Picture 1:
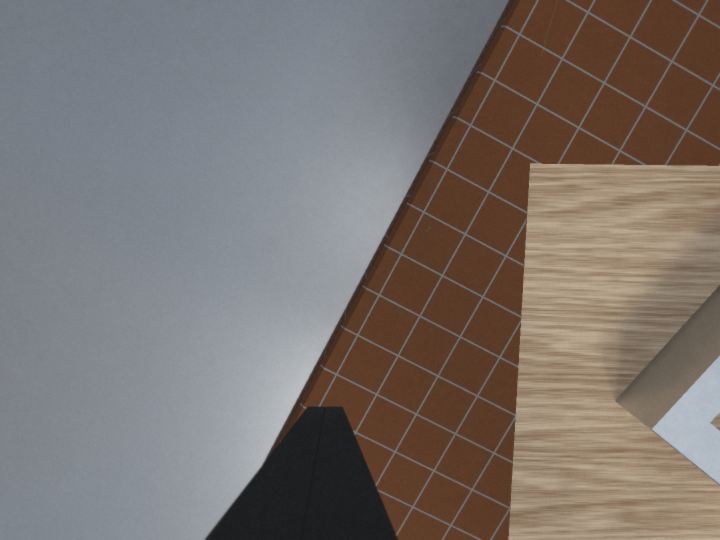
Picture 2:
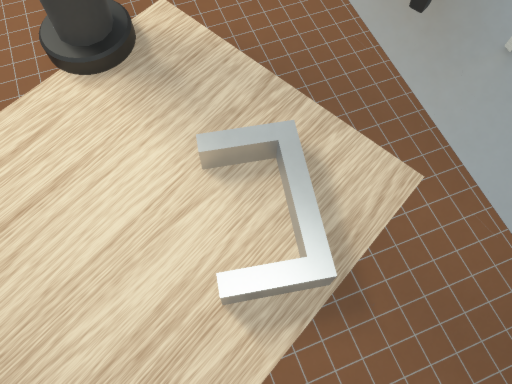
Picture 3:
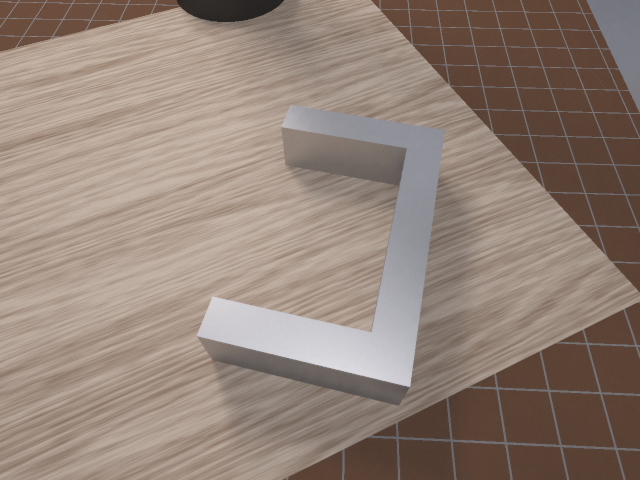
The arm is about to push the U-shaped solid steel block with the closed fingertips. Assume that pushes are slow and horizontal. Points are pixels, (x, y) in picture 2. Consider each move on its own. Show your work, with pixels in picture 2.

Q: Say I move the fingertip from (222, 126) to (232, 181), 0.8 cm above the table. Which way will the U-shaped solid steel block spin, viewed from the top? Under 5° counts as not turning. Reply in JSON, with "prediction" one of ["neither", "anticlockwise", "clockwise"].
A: Center of mass: (275, 204)
Looking along the push, its line passes 3.1 cm right of the center of mass.
Pushing on the right turns it counterclockwise.
Answer: {"prediction": "anticlockwise"}

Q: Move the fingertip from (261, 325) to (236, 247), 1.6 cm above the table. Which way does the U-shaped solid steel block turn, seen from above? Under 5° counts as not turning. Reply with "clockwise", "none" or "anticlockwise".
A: Center of mass: (275, 204)
Looking along the push, its line passes 4.0 cm left of the center of mass.
Pushing on the left turns it clockwise.
Answer: clockwise

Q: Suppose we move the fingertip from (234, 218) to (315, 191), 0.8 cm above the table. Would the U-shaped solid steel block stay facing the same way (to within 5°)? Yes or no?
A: Center of mass: (275, 204)
Looking along the push, its line passes 0.2 cm left of the center of mass.
That leaves almost no lever to turn it.
Answer: Yes

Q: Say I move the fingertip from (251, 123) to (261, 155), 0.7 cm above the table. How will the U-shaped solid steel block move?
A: Center of mass: (275, 204)
Looking along the push, its line passes 0.2 cm left of the center of mass.
That leaves almost no lever to turn it.
Answer: It slides along with almost no turn.

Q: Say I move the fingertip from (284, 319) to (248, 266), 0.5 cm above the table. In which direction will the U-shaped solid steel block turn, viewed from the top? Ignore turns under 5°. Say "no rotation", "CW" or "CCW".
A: Center of mass: (275, 204)
Looking along the push, its line passes 4.4 cm left of the center of mass.
Pushing on the left turns it clockwise.
Answer: CW
